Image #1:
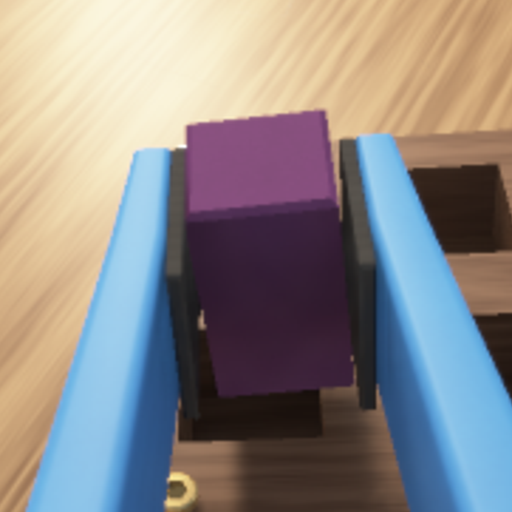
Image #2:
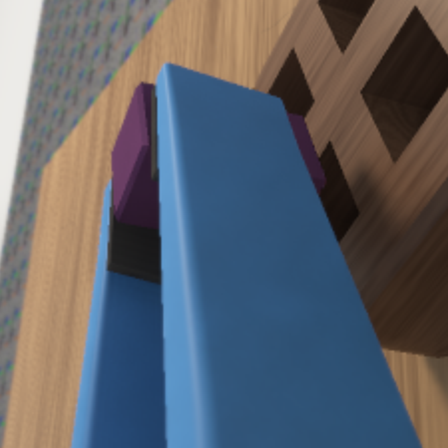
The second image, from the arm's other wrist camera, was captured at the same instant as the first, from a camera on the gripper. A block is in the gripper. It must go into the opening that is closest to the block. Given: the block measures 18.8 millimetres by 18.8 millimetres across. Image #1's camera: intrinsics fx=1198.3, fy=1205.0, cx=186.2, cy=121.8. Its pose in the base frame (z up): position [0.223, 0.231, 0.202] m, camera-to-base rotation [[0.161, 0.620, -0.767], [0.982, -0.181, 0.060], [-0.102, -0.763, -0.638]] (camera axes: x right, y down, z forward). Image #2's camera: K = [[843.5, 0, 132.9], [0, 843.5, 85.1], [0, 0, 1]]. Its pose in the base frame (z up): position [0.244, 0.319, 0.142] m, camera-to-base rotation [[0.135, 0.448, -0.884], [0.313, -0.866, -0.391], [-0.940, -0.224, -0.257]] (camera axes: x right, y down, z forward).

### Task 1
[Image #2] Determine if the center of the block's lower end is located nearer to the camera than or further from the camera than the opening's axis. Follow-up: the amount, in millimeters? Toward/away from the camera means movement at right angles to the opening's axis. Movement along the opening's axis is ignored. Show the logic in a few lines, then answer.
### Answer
Image #2: tip at x=298, y=183, opening at x=319, y=211
Image #1: tip at x=283, y=343, opening at x=249, y=380
Let g be the gap along the axis, d the offset away from image #2's camera, and s the offset downward in image #2
s ≈ -4.5 mm
In image #2 it looks 5.0 mm out along the axis: 0.88 g + 0.48 d + 0.01 s = 5.0
In image #1 it looks 5.5 mm across the axis (right is positive): -0.58 d - 0.81 s = 5.5
Solving: g = 7.5 mm, d = -3.2 mm
Final answer: 3.2 mm nearer

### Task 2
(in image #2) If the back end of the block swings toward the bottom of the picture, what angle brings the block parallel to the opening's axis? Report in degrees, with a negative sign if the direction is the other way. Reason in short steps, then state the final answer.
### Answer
Tip at x=298, y=183
30 mm back along its center line: x=151, y=155
If it were straight, that would be at x=153, y=152
The difference has a component of 3.3 px toward the bottom of the picture
At about 5.4 px/mm, that's 3.3 / 5.4 = 0.6 mm
Its back end leans asin(0.6 / 30) = 1° that way, so its tip points toward the top of the picture
Final answer: -1

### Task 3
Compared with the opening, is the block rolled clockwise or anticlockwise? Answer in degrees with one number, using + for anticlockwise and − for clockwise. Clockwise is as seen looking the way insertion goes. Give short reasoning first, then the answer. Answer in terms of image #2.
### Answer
Across its tip, its midline runs from x=281, y=214 to x=316, y=150
Matched to the opening, that would run from x=281, y=213 to x=316, y=151
So it's rolled about 1° anticlockwise
Final answer: 1
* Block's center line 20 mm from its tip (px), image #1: x=269, y=244
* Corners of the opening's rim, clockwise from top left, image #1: x=181, y=329, x=316, y=322, x=324, y=437, x=177, y=443
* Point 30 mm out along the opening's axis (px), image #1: x=234, y=237
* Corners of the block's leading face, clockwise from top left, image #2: x=305, y=123, x=327, y=181, x=290, y=245, x=272, y=185
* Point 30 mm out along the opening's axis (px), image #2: x=180, y=182
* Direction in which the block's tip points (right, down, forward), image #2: [0.95, 0.20, 0.22]
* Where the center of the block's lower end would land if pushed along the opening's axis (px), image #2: x=331, y=190
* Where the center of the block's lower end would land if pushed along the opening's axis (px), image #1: x=286, y=375
